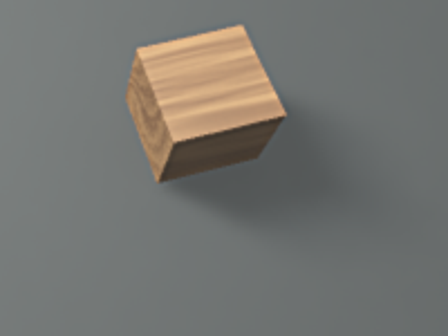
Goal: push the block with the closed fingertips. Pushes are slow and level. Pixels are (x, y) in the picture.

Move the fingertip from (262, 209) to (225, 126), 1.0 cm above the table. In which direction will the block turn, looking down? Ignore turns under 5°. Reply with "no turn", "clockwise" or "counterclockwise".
counterclockwise
